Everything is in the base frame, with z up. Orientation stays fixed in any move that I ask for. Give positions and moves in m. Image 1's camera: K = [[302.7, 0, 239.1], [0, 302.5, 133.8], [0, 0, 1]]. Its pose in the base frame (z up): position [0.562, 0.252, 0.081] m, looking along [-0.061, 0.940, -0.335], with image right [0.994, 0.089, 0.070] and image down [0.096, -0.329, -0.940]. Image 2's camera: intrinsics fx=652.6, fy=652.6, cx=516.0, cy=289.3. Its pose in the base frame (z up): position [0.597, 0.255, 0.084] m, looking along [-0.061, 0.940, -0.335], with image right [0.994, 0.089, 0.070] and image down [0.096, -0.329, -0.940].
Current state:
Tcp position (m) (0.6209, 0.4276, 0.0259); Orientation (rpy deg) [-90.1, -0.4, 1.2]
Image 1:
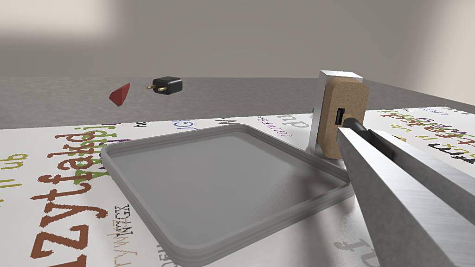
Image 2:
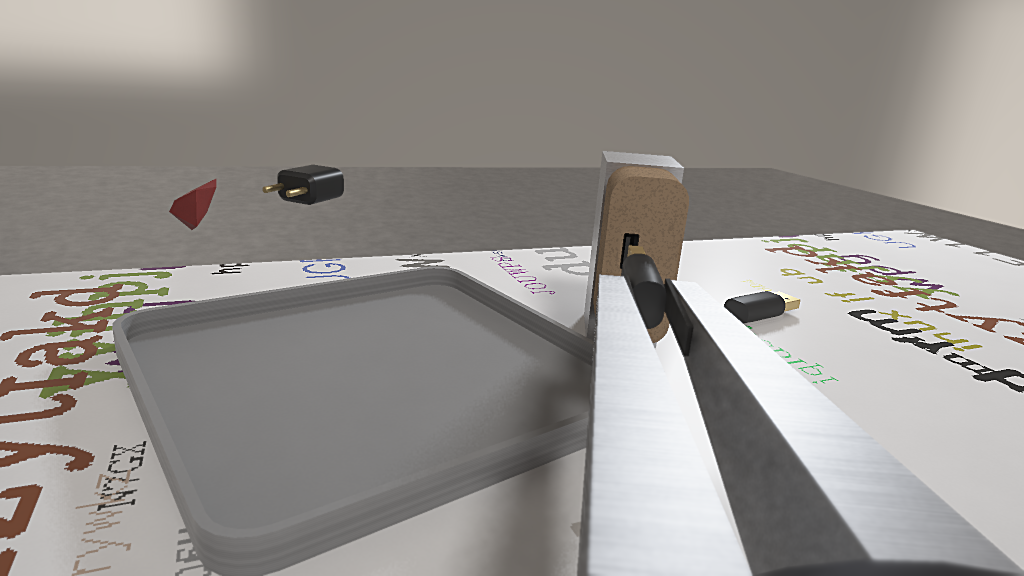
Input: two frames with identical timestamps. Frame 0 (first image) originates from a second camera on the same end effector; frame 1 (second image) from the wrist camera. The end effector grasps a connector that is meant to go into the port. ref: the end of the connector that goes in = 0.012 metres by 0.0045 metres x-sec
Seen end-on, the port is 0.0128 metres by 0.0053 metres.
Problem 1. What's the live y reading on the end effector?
0.4276
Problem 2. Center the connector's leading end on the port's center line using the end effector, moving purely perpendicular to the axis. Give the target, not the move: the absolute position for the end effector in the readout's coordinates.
(0.6209, 0.4276, 0.0260)
